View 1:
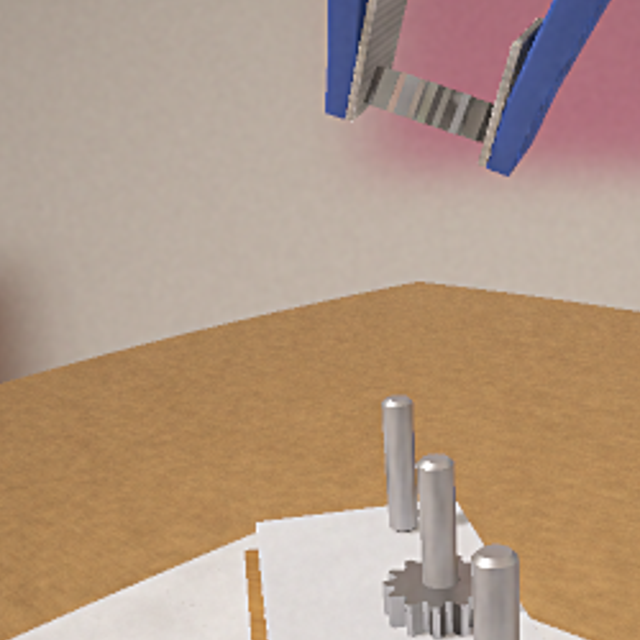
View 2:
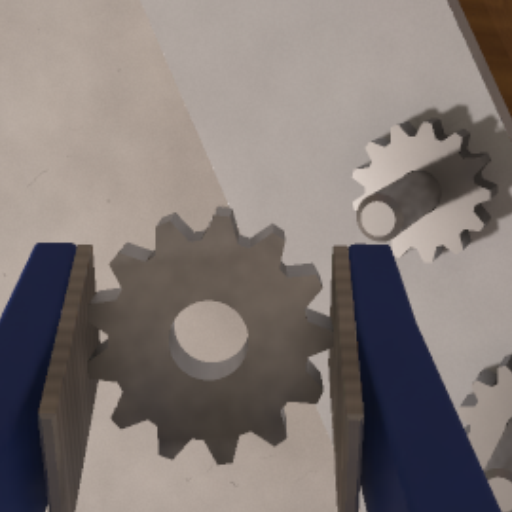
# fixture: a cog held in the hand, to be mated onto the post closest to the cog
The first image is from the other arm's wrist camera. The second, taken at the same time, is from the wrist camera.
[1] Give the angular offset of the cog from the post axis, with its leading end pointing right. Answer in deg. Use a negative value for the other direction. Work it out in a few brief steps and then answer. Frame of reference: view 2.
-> Leading end at (212, 324)
10 mm back along its center line: (208, 339)
If it were straight, that would be at (184, 342)
The difference has a component of 22.8 px right
At about 6.53 px/mm, that's 22.8 / 6.53 = 3.5 mm
Its back end leans asin(3.5 / 10) = 20° that way, so its leading end points left
=> -20
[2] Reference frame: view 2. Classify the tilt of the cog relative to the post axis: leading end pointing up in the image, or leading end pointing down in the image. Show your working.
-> Leading end at (212, 324)
10 mm back along its center line: (208, 339)
If it were straight, that would be at (184, 342)
The difference has a component of 4.0 px up in the image
At about 6.94 px/mm, that's 4.0 / 6.94 = 0.6 mm
Its back end leans asin(0.6 / 10) = 3° that way, so its leading end points down in the image
=> down
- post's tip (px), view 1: (435, 458)
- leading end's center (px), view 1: (427, 123)
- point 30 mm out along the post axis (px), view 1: (431, 355)
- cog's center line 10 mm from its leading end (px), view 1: (440, 88)
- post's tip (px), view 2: (377, 218)
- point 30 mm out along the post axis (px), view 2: (337, 244)
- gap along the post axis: 93.4 mm
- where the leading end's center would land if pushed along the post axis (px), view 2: (378, 218)
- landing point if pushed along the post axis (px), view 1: (435, 458)
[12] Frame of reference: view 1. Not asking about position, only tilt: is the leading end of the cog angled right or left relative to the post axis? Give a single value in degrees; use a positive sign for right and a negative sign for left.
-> -21
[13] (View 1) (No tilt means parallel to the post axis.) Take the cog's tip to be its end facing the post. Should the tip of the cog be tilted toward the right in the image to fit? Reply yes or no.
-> yes
